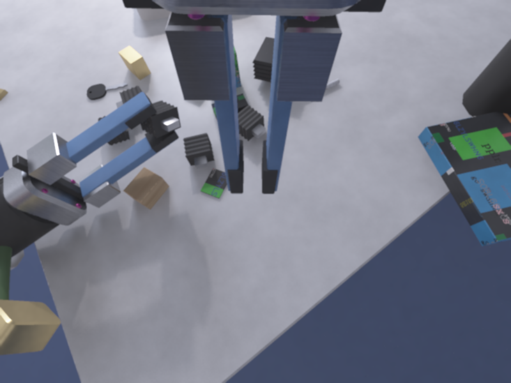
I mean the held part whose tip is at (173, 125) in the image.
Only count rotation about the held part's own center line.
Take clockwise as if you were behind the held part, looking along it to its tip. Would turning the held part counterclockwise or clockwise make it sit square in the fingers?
Clockwise

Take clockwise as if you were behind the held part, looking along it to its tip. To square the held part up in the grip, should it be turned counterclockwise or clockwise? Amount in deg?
Clockwise, 27.5 degrees

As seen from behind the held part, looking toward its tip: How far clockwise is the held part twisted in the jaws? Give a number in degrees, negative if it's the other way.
-27.5

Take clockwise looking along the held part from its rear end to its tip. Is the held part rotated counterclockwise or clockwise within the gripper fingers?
Counterclockwise
